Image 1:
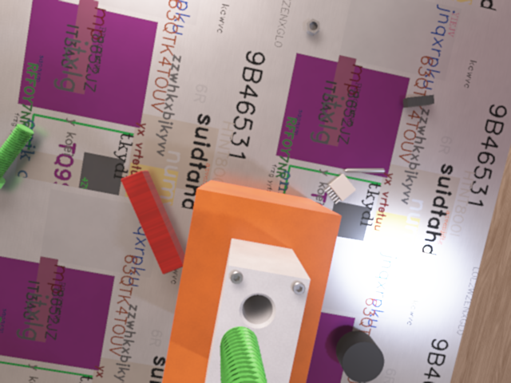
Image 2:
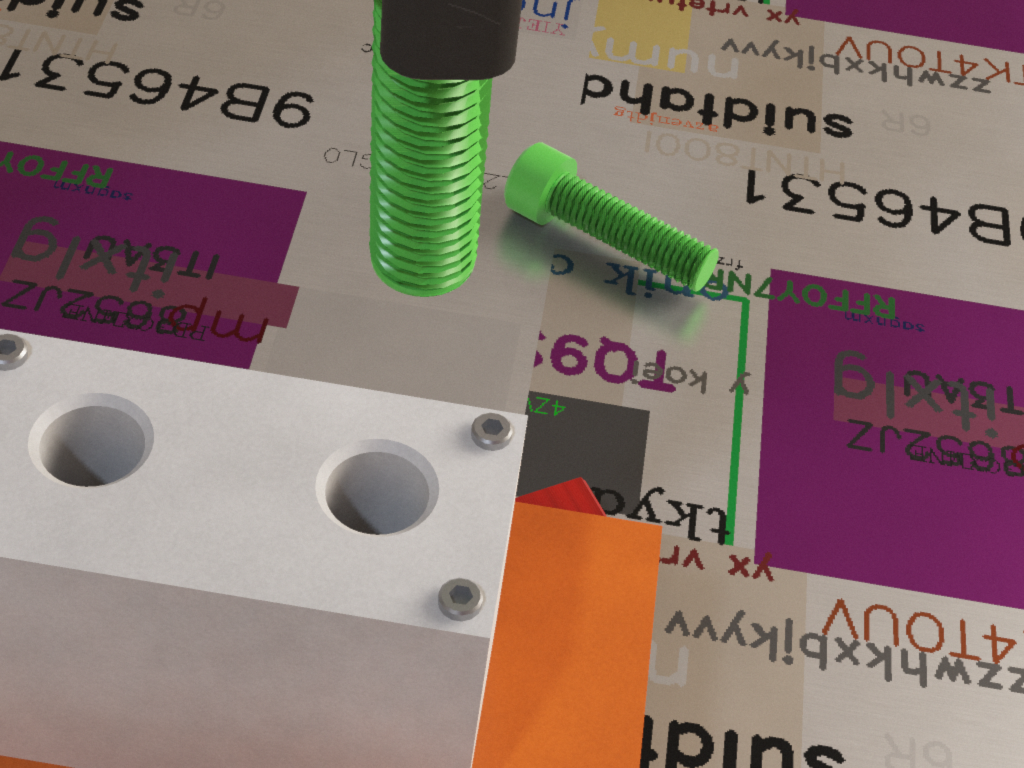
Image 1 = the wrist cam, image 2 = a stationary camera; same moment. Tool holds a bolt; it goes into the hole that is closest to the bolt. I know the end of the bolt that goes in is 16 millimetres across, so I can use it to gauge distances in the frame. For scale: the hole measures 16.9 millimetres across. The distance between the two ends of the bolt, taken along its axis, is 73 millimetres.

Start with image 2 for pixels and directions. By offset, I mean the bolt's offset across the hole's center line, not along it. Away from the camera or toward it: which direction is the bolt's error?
Away from the camera.
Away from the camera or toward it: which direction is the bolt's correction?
Toward the camera.
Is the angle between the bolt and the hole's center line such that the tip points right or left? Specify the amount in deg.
Right, 1 deg
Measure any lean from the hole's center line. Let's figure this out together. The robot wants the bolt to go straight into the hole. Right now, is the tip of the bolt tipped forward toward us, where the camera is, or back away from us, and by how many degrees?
Back away from us, 4 degrees.
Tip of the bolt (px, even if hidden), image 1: (238, 343)
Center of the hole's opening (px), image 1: (257, 310)
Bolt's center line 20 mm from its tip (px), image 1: (242, 374)
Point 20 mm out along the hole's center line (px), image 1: (259, 328)
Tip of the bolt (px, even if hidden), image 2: (422, 258)
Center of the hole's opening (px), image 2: (377, 486)
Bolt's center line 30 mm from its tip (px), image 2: (430, 111)
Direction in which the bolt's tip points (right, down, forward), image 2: [-0.08, 0.60, 0.80]
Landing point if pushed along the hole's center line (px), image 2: (409, 439)
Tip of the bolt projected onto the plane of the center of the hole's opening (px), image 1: (239, 301)
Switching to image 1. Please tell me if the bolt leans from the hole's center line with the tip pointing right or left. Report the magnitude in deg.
Left, 4 deg
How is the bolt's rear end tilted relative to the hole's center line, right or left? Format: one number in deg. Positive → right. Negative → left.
4
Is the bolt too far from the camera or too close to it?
Too close to the camera, by 5.8 mm.
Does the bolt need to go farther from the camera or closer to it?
Farther from the camera, by 5.8 mm.
